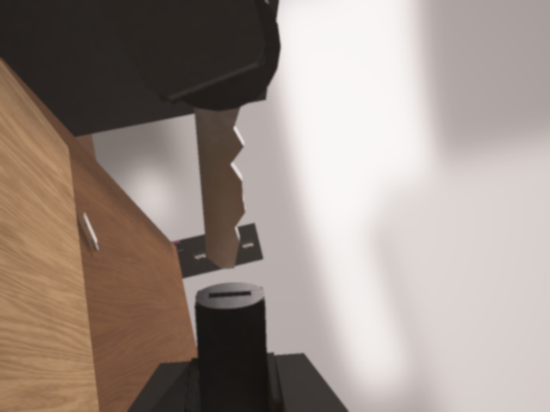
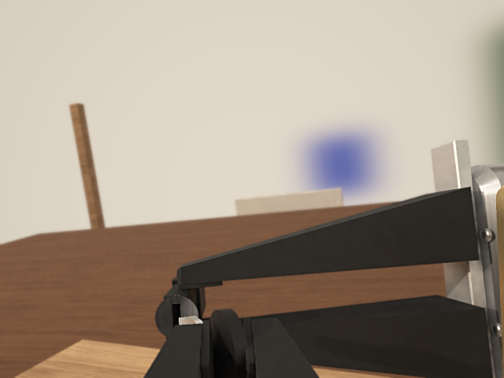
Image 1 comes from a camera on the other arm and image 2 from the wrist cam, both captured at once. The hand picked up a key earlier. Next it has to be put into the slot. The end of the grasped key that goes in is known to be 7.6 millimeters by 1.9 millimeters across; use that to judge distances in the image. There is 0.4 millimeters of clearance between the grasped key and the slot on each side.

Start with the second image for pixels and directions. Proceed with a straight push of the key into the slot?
No. Swing the key's rear end 19.9 degrees left, pivoting on its tip. Move the key 2 mm left. Then slide it straight in.
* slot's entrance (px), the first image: (230, 294)
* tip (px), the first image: (228, 265)
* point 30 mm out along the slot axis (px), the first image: (222, 140)
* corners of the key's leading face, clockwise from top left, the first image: (222, 263), (234, 262), (234, 268), (222, 269)
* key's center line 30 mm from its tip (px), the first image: (219, 112)
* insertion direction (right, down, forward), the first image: [0.03, 0.98, 0.20]
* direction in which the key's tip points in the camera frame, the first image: [-0.01, 0.85, 0.52]
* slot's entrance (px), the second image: (176, 317)
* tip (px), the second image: (182, 321)
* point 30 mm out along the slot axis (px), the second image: (162, 342)
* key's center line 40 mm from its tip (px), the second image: (227, 353)
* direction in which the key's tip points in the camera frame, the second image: [-0.39, 0.10, 0.91]
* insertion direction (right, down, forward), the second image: [-0.06, 0.08, 1.00]
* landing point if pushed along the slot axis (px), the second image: (184, 316)
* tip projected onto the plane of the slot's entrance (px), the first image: (229, 299)
